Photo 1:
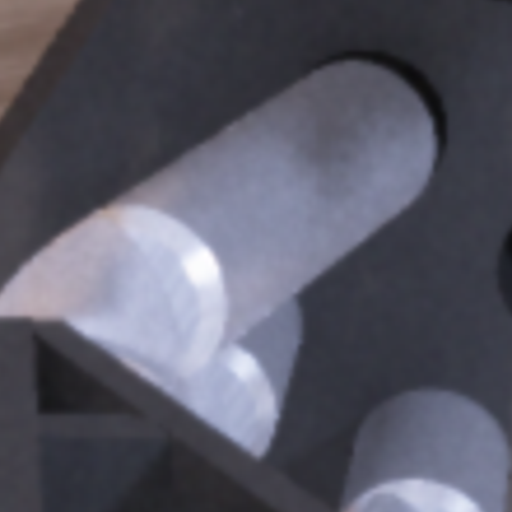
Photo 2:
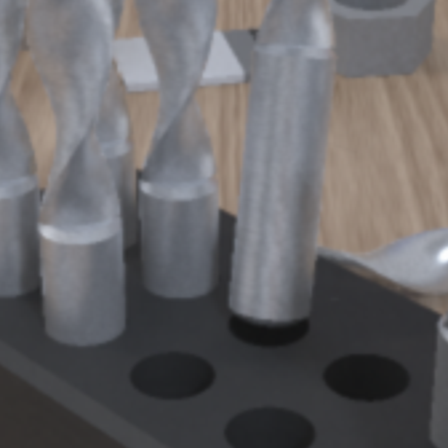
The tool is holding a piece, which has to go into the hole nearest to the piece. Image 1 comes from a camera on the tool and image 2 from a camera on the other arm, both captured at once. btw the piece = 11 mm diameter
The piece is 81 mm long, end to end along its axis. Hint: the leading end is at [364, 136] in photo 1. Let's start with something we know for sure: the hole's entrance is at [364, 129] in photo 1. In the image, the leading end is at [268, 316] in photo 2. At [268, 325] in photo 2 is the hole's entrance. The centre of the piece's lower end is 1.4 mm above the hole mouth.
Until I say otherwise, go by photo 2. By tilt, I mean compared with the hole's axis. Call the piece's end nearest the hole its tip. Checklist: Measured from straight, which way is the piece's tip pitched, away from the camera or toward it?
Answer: The tip is pitched 16° toward the camera.
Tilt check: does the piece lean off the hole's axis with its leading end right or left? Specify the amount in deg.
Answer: Left, 5 degrees
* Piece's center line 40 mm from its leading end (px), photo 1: [106, 319]
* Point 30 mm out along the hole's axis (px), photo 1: [320, 286]
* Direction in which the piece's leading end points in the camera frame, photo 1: [0.46, -0.34, 0.82]
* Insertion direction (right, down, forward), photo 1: [0.20, -0.40, 0.90]
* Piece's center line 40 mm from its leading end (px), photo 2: [298, 18]
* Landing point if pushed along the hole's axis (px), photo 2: [268, 325]
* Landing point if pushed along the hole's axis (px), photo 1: [366, 129]
